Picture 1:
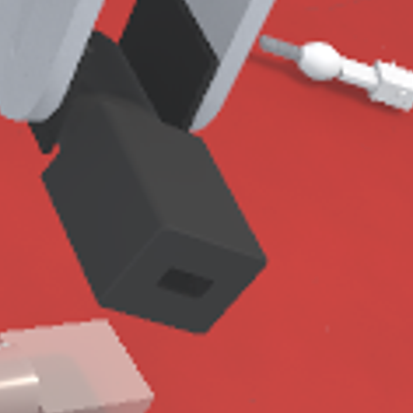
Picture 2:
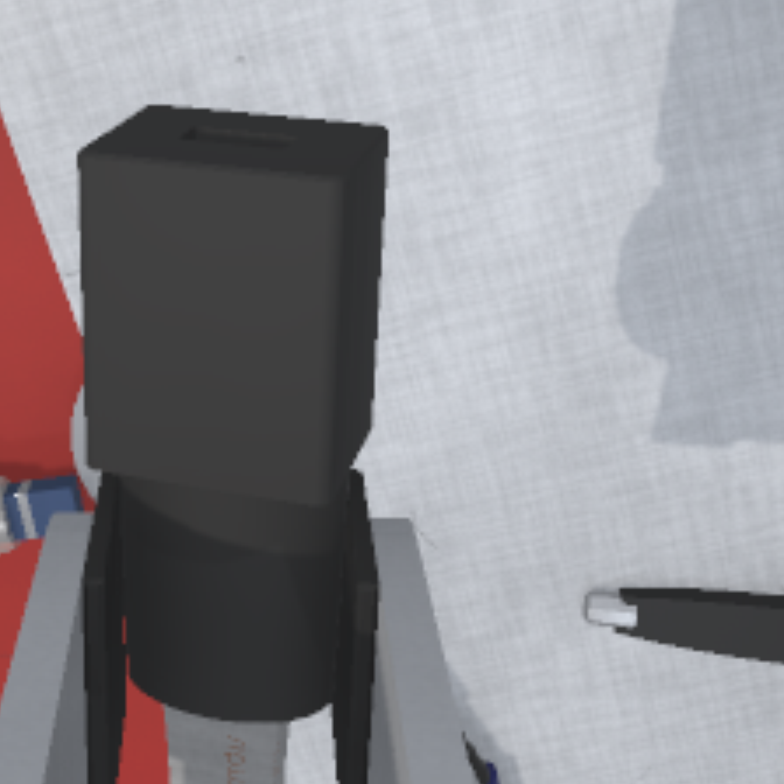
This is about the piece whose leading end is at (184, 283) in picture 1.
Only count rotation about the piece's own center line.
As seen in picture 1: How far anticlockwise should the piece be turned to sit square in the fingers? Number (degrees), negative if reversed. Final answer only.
17
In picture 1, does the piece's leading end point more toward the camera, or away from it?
toward
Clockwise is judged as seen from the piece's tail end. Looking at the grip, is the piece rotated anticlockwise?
yes
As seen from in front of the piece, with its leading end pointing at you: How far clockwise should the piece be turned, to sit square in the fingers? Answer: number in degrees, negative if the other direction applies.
-17
